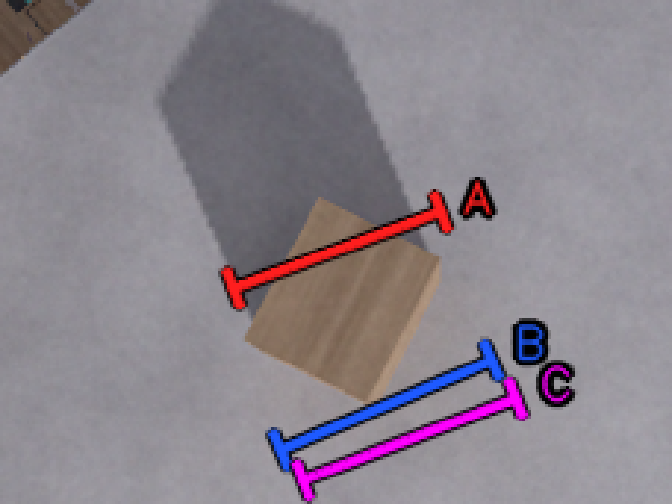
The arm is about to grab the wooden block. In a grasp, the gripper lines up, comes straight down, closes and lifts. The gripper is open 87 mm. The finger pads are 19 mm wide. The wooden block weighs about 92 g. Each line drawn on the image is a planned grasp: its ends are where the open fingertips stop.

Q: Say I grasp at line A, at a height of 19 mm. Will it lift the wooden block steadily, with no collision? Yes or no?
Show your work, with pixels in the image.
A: Open fingertips: (233, 288) and (440, 211)
Way in: clear.
The fingers overlap it by 33 mm from their tips.
They meet a corner or a slope.
That's too steep for friction to hold.
Answer: No
